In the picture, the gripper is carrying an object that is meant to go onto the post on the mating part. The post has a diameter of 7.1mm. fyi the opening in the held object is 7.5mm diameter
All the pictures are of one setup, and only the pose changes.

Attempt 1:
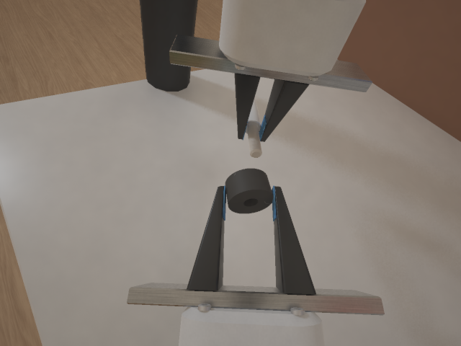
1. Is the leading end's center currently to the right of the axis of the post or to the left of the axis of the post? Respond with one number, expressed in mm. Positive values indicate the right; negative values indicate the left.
-7.2
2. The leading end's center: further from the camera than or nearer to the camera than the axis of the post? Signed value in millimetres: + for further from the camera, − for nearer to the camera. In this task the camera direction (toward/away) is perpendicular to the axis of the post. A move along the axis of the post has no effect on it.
1.9
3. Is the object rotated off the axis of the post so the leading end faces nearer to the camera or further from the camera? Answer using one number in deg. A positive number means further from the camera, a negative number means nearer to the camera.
-5
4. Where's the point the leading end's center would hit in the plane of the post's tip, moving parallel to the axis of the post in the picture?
[244, 158]
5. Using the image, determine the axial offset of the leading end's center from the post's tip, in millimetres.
18.1 mm

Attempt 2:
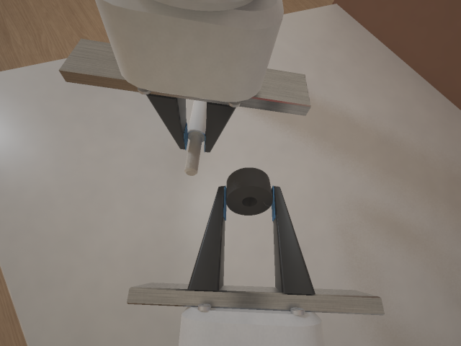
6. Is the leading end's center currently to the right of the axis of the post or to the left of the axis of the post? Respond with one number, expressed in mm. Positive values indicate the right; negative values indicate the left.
31.2
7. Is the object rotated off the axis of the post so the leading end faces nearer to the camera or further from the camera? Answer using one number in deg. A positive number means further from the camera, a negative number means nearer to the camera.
14
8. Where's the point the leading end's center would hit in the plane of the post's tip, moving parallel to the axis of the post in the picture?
[247, 177]
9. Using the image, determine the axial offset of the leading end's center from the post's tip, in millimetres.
3.4 mm

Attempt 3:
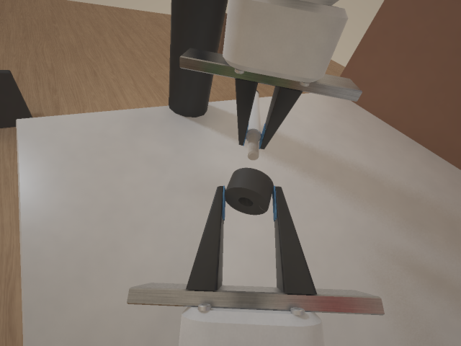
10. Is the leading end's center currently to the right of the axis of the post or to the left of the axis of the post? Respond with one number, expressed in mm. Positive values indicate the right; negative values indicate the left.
-0.5
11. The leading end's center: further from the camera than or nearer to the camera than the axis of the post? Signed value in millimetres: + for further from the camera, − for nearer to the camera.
1.6
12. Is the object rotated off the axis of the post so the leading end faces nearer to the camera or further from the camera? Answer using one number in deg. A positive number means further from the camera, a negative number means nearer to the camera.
-11
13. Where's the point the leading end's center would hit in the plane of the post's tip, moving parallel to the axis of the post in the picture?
[252, 158]
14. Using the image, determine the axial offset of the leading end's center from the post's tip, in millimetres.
22.5 mm

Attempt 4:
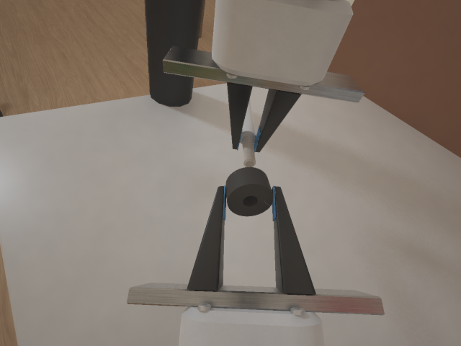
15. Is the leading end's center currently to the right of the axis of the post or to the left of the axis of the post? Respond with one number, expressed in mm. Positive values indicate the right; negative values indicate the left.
-2.5
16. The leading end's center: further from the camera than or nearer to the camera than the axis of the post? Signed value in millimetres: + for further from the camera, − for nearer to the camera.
2.2
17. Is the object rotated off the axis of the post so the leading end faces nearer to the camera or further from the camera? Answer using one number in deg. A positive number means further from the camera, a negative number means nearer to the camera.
3
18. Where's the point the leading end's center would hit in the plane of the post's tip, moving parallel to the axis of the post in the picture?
[245, 167]
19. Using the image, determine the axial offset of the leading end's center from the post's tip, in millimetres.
13.1 mm

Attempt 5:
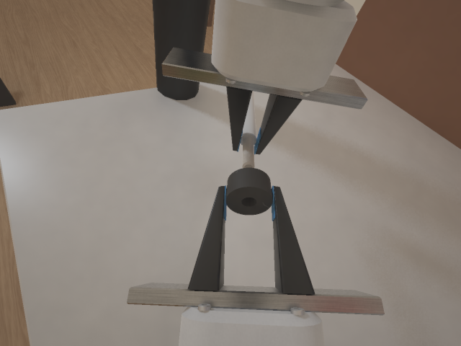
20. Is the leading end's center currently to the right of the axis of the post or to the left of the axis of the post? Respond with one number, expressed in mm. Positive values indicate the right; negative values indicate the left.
0.0
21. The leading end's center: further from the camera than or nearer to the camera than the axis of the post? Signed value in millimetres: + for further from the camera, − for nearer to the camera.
0.0
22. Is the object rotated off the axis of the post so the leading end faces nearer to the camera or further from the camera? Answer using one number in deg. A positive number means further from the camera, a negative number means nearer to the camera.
0
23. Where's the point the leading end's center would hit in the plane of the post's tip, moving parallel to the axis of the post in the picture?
[248, 167]
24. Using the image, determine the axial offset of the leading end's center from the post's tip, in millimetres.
11.7 mm

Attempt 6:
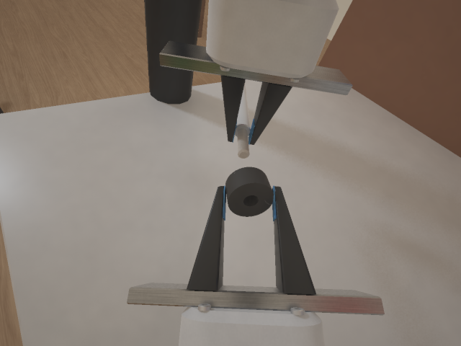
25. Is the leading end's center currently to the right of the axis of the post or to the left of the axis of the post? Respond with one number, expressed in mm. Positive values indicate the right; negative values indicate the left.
0.5
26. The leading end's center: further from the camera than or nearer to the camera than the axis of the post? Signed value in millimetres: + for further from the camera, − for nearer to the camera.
3.5
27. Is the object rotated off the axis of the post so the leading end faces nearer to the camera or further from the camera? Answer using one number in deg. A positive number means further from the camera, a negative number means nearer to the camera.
5
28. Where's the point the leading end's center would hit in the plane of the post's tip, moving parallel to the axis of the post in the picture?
[244, 159]
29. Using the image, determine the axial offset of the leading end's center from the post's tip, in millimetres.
20.6 mm

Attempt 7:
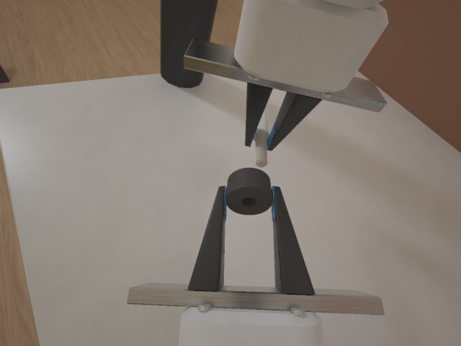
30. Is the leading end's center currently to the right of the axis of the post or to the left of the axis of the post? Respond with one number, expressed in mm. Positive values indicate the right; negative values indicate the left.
-7.3
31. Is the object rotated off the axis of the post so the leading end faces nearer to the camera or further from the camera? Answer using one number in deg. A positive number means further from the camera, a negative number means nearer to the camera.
3
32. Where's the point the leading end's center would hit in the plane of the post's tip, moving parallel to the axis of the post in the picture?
[249, 164]
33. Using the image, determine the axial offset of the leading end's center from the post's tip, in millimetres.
14.1 mm

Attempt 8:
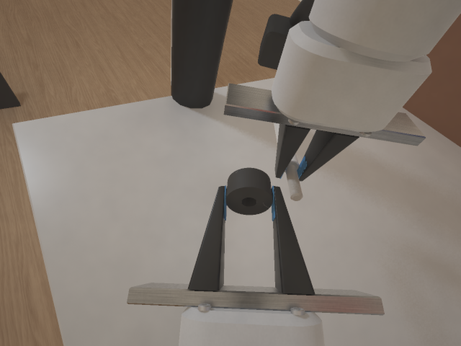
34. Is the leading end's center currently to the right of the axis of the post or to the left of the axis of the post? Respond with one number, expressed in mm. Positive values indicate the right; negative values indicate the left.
-25.2
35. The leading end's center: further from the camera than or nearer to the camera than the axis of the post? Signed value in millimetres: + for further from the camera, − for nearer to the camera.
-19.3
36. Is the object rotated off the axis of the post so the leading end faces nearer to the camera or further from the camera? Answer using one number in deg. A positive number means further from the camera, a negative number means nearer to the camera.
0
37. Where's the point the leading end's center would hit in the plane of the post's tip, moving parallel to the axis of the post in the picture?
[248, 181]
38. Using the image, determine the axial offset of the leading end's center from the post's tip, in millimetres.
0.9 mm
